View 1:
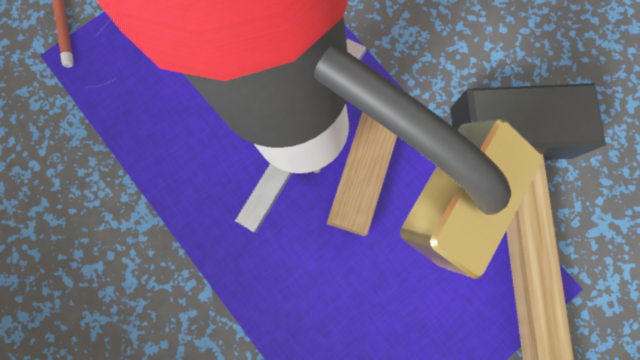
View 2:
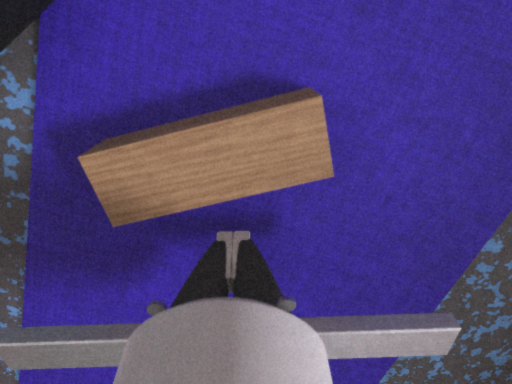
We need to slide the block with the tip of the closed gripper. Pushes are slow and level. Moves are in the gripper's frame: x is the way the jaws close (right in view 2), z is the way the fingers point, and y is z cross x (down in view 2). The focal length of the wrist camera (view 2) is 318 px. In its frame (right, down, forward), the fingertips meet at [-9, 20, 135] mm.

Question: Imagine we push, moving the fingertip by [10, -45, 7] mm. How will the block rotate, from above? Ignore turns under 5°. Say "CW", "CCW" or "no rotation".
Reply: CCW

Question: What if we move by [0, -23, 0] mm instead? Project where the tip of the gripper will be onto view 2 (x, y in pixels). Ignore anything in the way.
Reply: [230, 193]

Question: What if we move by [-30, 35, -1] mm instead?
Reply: [176, 298]
